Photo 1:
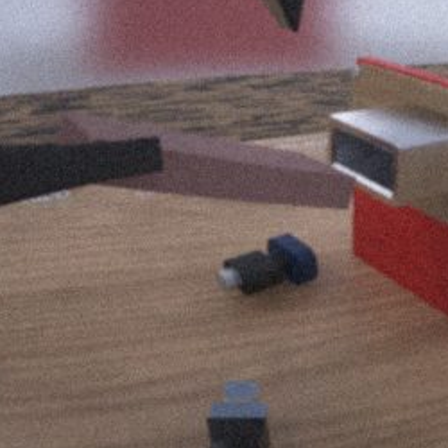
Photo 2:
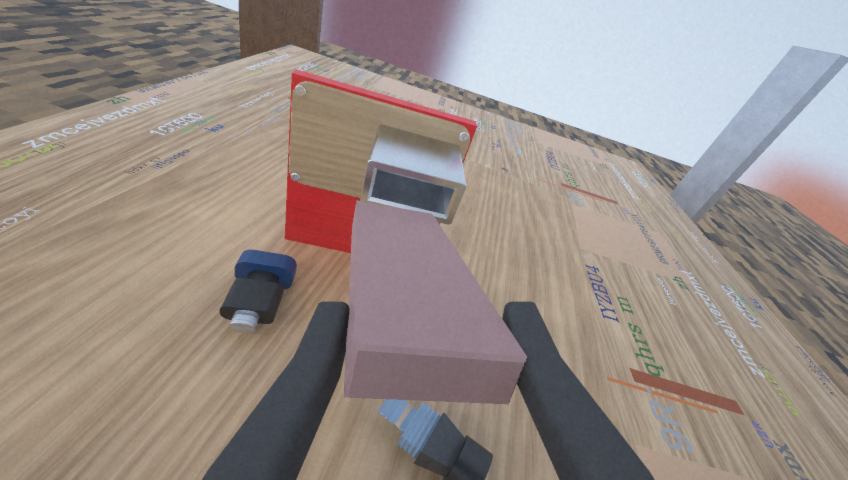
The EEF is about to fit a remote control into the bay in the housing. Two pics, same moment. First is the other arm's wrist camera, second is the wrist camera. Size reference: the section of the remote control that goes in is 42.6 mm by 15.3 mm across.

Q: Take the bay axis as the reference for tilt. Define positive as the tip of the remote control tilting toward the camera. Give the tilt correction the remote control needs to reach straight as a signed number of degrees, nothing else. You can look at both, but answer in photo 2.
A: 18

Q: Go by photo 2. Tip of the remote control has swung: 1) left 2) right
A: 1

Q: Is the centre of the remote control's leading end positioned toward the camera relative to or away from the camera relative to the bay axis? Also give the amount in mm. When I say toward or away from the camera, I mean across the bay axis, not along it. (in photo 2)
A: away, 9 mm

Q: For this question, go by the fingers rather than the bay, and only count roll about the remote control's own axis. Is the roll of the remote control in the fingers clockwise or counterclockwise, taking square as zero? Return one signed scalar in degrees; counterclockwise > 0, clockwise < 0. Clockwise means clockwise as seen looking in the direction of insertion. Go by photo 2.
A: -13

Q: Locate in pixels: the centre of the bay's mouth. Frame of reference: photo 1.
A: (359, 159)

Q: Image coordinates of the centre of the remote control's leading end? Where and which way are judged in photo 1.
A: (324, 180)

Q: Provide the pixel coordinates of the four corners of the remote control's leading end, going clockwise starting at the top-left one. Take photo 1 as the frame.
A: (302, 155), (356, 179), (348, 207), (296, 180)

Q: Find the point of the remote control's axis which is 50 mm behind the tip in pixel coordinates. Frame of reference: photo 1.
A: (236, 168)

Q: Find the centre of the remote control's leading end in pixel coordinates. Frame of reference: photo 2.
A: (392, 219)

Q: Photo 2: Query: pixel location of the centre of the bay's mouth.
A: (412, 194)

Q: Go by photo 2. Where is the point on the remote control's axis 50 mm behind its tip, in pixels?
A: (403, 255)

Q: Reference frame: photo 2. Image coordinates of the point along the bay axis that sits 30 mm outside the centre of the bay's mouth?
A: (410, 225)

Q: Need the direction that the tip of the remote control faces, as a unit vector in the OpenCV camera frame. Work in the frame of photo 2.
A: [-0.17, -0.36, 0.92]

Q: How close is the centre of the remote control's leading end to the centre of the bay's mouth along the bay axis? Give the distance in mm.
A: 14 mm

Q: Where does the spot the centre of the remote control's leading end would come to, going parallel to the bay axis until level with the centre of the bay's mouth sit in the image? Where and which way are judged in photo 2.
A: (394, 205)

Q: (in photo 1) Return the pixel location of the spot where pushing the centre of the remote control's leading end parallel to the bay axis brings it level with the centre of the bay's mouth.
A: (349, 174)
